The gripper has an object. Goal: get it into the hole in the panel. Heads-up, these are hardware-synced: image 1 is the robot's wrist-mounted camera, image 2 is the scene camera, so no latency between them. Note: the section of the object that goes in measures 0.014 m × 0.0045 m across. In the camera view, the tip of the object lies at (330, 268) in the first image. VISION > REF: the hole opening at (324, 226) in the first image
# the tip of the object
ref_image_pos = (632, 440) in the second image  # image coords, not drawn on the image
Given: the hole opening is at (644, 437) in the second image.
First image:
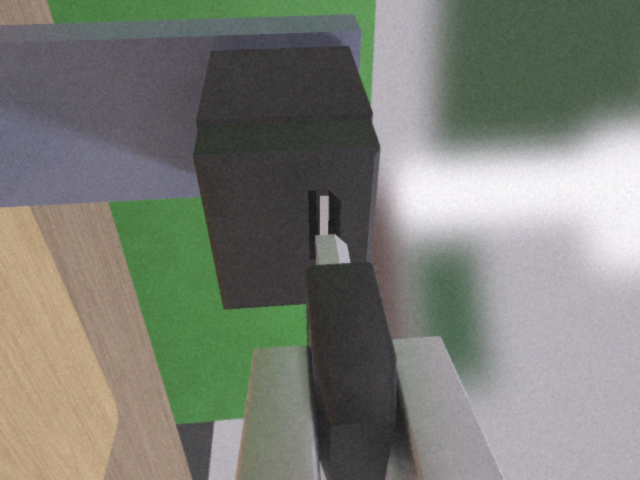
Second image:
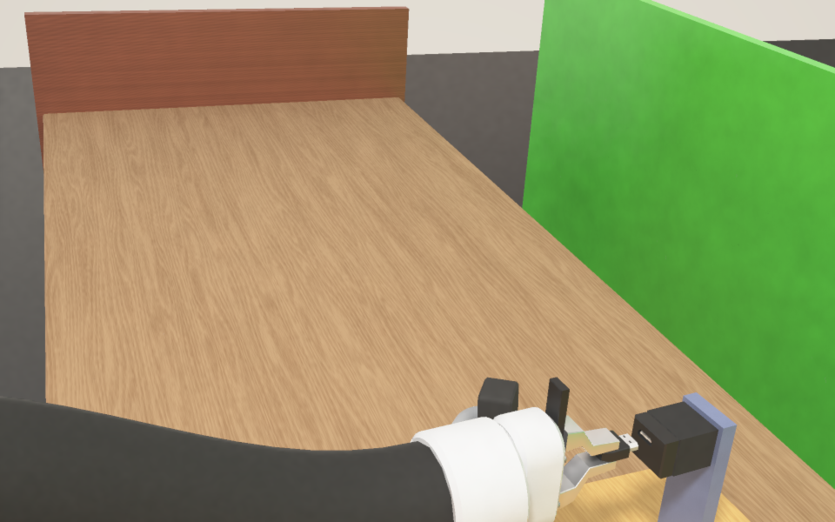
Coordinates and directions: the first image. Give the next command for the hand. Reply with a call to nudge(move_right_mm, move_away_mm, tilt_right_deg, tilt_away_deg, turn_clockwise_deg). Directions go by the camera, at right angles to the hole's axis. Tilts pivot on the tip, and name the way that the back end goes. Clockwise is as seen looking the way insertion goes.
nudge(0.0, 0.0, 0, 0, 0)
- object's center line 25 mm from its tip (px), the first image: (354, 424)
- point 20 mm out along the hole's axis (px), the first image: (338, 320)
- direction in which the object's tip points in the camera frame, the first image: [-0.09, -0.66, 0.75]
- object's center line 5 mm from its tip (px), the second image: (625, 442)
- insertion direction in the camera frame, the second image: [0.91, -0.14, 0.40]
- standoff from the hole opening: 10.1 mm
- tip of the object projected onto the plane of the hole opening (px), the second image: (644, 437)
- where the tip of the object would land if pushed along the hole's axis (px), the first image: (324, 226)
